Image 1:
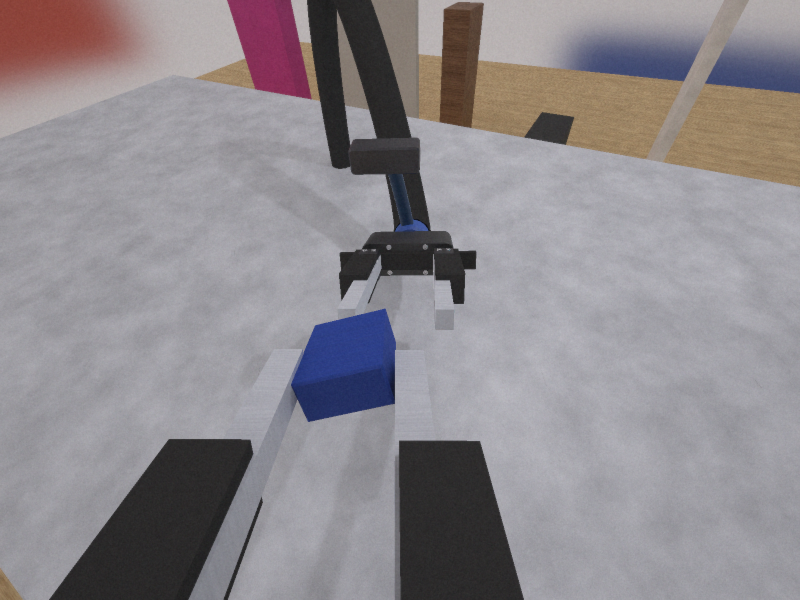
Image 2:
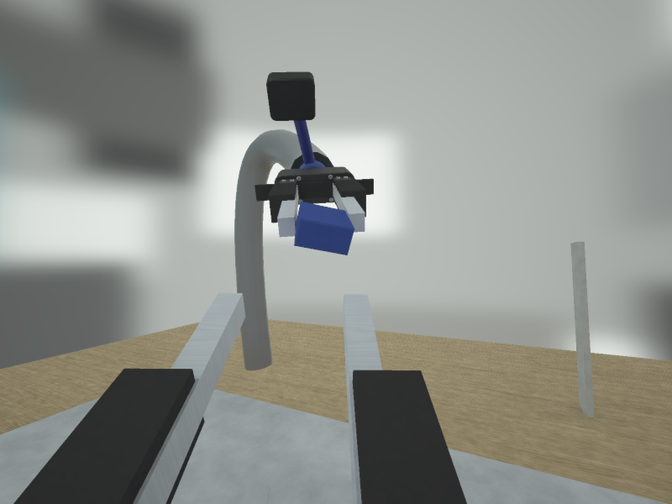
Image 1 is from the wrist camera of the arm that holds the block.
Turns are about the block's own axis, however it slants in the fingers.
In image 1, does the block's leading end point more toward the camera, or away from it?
away
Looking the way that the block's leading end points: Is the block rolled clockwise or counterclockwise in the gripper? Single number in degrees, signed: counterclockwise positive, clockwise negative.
15.5
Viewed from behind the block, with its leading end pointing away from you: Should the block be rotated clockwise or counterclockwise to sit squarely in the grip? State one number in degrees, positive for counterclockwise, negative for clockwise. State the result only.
-15.5
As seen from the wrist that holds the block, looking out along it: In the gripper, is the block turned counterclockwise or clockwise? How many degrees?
counterclockwise, 15.5°
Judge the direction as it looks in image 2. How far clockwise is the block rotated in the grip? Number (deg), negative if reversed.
15.5
